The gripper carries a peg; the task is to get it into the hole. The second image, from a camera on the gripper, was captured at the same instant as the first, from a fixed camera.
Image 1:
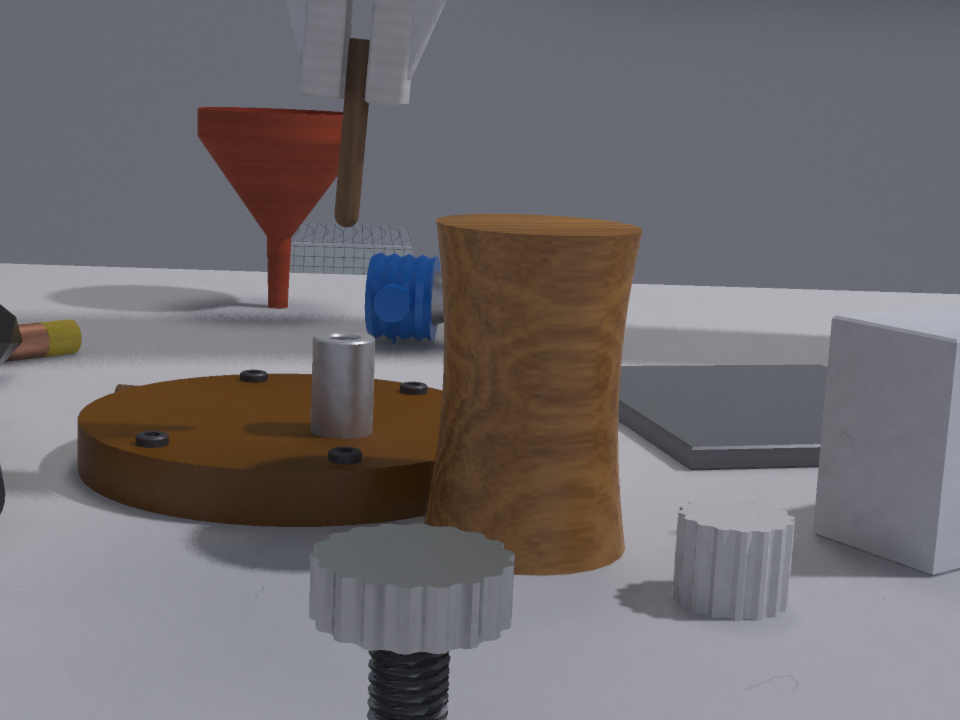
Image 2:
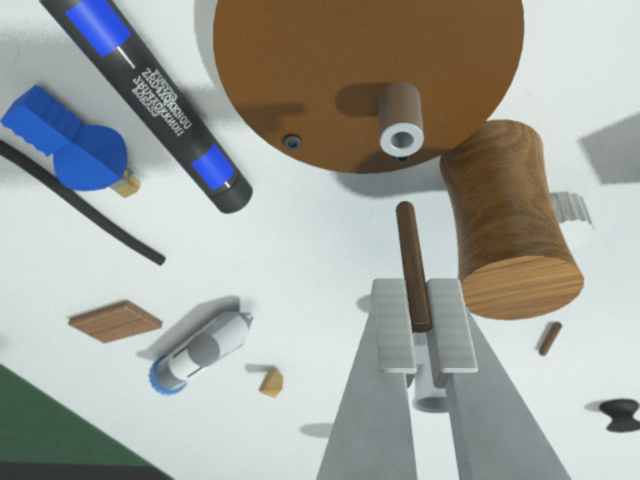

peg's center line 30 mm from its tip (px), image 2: (416, 294)
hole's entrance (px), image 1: (344, 337)
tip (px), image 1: (345, 227)

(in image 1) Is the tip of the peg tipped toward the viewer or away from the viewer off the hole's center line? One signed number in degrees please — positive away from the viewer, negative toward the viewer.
0
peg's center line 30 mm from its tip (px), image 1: (358, 83)
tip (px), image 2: (404, 203)
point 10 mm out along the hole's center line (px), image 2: (403, 163)

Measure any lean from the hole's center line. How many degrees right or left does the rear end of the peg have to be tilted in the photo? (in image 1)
3° left.

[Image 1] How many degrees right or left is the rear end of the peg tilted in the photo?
3° right.
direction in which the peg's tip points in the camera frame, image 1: [-0.10, 0.98, 0.19]

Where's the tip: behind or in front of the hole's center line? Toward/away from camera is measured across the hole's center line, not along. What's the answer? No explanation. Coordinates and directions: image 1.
in front

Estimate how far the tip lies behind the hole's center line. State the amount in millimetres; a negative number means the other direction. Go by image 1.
-2.0
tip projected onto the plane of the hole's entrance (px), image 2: (400, 146)
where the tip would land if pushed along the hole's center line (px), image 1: (342, 338)
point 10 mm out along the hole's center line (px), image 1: (345, 290)

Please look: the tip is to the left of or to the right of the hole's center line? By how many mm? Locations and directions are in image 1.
left, 0.3 mm
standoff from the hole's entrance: 23.9 mm
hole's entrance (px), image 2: (401, 141)

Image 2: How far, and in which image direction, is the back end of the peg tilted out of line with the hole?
3° to the right

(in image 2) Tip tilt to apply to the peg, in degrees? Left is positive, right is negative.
-3°
